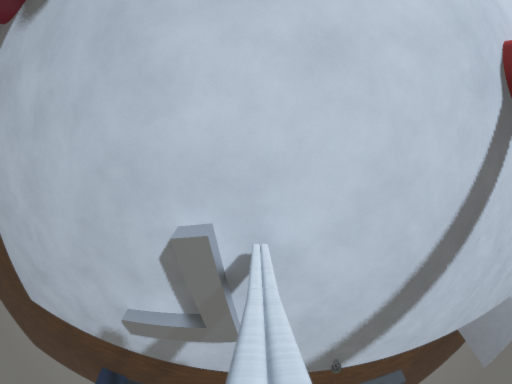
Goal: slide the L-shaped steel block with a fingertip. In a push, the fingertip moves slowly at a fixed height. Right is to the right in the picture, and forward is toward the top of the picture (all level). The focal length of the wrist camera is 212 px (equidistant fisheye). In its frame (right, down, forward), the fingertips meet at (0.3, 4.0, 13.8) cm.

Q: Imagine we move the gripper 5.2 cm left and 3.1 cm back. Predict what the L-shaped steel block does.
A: It slides, and turns counterclockwise by about 15° (seen from above).

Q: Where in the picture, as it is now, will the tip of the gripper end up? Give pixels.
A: (191, 282)

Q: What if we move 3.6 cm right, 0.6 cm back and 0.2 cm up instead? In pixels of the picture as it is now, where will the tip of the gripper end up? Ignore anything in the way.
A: (312, 259)

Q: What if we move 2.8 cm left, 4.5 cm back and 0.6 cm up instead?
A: (223, 303)
